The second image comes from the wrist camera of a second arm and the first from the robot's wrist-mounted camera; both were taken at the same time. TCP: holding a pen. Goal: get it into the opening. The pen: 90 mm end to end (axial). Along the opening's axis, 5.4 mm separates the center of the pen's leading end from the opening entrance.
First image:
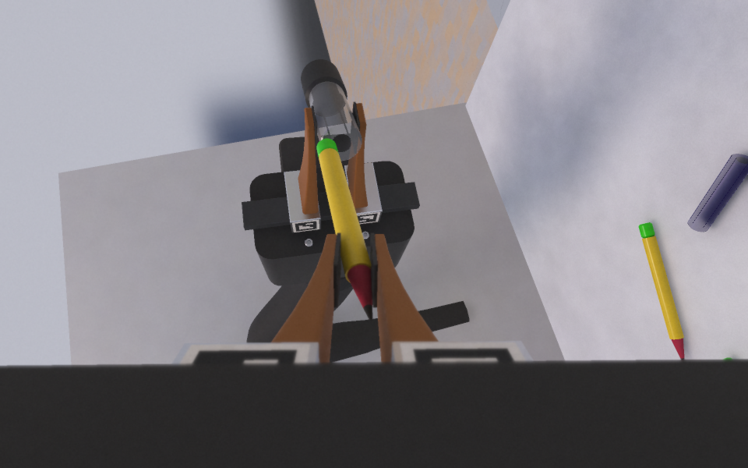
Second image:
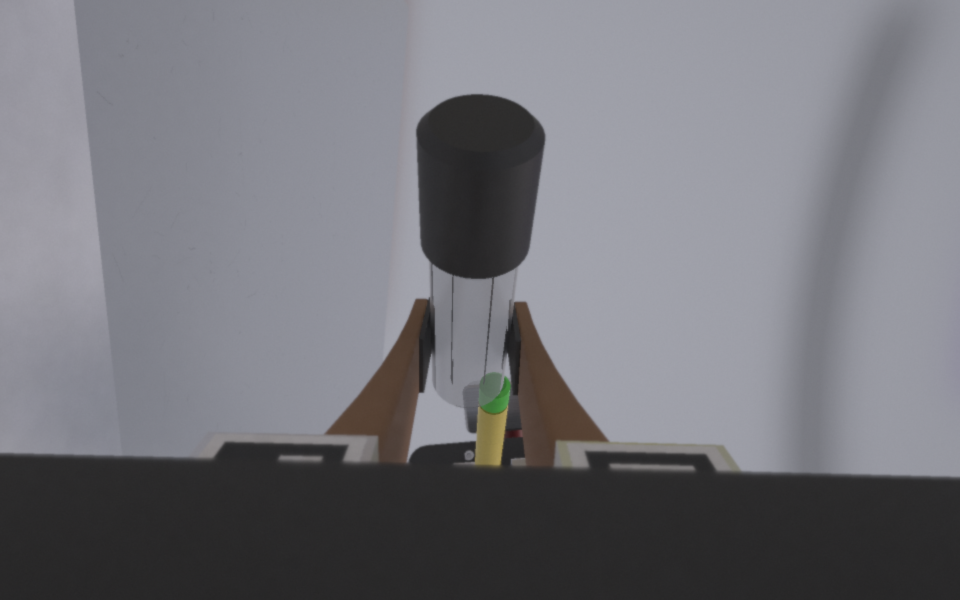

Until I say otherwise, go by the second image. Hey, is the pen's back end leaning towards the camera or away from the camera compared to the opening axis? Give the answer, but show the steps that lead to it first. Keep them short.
Leading end at (495, 382)
30 mm back along its center line: (489, 439)
If it were straight, that would be at (488, 442)
The difference has a component of 2.7 px away from the camera
At about 3.14 px/mm, that's 2.7 / 3.14 = 0.9 mm
Its back end leans asin(0.9 / 30) = 2° that way, so its leading end points towards the camera
Final answer: Away
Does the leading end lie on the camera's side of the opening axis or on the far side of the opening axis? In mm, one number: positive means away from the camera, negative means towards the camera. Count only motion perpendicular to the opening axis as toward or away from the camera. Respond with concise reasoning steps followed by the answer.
Leading end at (495, 382), opening at (467, 378)
Gap along the axis ≈ 5.4 mm
Pushed straight in, it lands at (496, 370)
Its miss has a component of 10.0 px away from the camera
Scale that way ≈ 3.43 px/mm
Offset = 10.0 / 3.43 = 2.9 mm
Final answer: 2.9
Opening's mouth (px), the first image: (341, 143)
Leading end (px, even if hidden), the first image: (326, 146)
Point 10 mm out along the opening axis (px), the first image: (345, 155)
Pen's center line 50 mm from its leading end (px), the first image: (346, 222)
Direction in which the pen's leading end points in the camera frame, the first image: [-0.20, -0.62, 0.76]
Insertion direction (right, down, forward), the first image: [-0.21, -0.64, 0.74]
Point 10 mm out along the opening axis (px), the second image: (466, 400)
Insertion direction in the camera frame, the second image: [0.05, -0.67, -0.74]
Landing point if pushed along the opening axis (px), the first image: (324, 139)
